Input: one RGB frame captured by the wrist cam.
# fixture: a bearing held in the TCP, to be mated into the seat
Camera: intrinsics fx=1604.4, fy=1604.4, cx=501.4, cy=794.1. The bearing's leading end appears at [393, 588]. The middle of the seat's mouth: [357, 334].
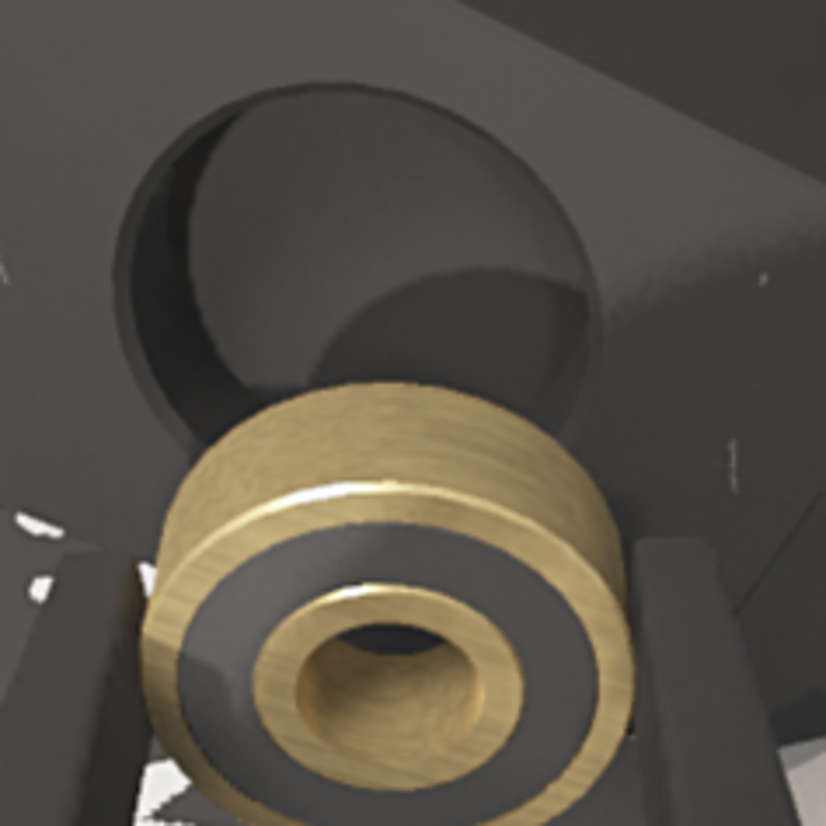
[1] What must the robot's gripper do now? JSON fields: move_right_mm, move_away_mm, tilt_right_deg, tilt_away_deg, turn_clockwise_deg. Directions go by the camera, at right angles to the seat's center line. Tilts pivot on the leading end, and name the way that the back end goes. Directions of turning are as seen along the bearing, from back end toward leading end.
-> {"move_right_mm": -7.1, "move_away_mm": -10.4, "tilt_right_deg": -7, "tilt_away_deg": 2, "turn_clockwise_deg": 0}
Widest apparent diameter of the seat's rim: 475 px
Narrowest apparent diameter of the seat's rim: 411 px
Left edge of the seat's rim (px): [128, 262]
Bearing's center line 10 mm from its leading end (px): [390, 682]
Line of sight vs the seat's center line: 31 deg
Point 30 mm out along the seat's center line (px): [271, 596]
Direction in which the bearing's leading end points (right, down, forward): [-0.03, -0.70, 0.71]
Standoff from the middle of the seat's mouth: 13.1 mm
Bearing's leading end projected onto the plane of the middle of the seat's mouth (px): [418, 482]
